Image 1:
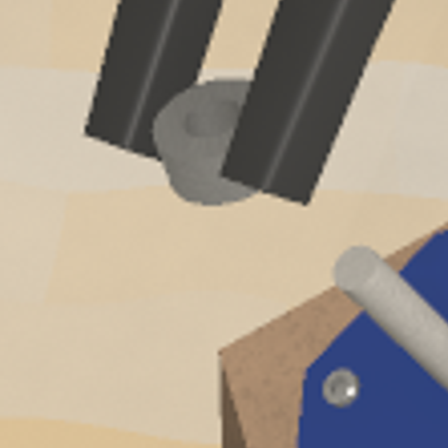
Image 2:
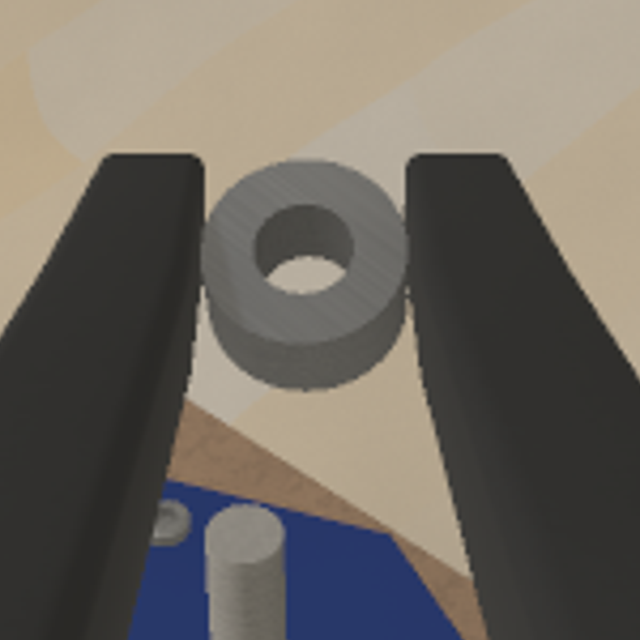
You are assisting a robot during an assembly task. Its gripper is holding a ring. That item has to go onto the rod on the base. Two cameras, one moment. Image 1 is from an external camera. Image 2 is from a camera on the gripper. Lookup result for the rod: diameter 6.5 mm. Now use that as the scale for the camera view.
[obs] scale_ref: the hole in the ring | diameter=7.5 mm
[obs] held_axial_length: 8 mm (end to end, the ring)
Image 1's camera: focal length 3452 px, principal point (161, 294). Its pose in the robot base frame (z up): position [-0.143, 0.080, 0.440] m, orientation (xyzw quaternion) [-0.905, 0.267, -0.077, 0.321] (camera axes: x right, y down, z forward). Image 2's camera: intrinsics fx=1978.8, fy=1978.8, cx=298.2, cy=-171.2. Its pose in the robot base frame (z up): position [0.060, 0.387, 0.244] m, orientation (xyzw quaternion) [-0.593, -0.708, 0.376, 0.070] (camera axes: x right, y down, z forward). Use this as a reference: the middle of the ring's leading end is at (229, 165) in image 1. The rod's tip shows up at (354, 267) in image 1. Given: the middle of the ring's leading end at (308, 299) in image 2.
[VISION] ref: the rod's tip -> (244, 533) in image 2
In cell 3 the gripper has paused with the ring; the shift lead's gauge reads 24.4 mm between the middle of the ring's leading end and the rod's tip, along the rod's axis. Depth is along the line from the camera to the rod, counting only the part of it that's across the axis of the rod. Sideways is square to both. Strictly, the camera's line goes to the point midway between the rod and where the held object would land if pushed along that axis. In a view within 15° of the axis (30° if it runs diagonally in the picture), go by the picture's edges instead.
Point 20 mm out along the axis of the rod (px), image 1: (279, 194)
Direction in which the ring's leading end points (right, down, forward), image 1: [0.28, 0.73, 0.63]
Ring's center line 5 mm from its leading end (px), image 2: (305, 267)
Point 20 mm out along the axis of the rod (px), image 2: (235, 344)
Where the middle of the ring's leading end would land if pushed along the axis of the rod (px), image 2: (313, 534)
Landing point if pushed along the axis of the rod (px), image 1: (322, 255)

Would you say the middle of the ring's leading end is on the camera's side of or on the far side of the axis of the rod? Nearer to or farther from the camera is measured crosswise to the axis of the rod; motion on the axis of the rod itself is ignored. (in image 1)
Far side

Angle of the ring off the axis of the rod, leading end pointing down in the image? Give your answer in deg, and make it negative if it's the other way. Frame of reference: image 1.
21.1

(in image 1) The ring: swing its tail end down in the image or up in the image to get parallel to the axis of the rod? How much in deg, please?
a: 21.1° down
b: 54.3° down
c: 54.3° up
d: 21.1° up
a
